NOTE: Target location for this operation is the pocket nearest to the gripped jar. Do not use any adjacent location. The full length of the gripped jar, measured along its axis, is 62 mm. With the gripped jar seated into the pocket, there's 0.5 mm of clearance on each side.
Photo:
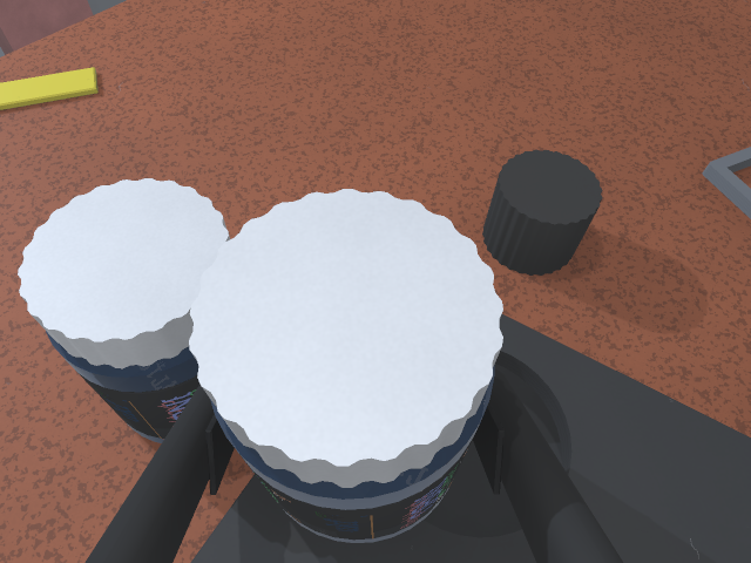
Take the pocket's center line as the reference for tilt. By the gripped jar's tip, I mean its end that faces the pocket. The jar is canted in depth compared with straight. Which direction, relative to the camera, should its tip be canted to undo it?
Toward the camera

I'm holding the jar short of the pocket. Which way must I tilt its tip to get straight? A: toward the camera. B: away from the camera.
A

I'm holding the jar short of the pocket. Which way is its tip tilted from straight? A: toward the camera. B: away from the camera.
B

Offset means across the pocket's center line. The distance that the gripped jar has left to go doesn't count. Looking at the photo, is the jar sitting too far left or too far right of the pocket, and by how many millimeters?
Too far left, 25.2 mm

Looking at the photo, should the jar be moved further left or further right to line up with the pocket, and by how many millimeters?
Further right, 25.2 mm

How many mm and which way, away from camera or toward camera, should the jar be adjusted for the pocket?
9.9 mm away from the camera.
